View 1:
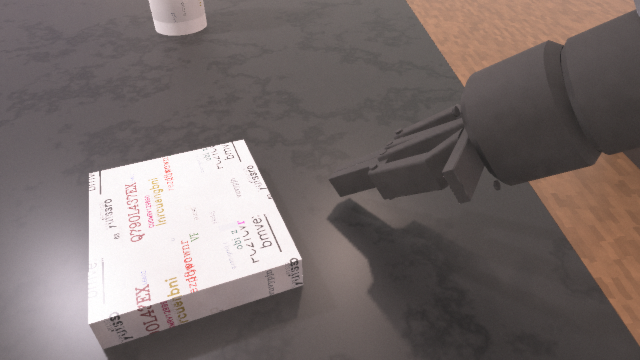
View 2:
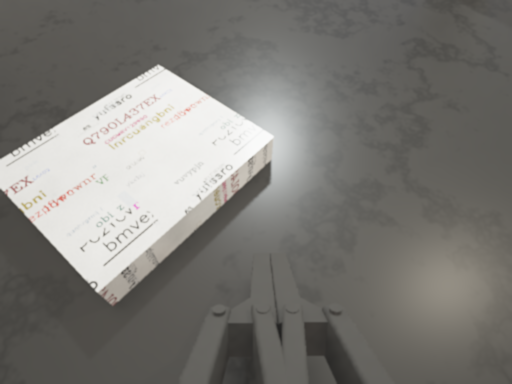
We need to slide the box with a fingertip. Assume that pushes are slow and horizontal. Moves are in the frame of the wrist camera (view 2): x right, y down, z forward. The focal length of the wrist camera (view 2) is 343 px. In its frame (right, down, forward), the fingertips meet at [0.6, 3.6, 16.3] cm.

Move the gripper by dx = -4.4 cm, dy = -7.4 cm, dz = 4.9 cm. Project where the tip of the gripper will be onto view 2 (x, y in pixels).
[195, 130]

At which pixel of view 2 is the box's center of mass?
[140, 163]

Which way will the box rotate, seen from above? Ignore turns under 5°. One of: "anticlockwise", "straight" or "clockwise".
anticlockwise
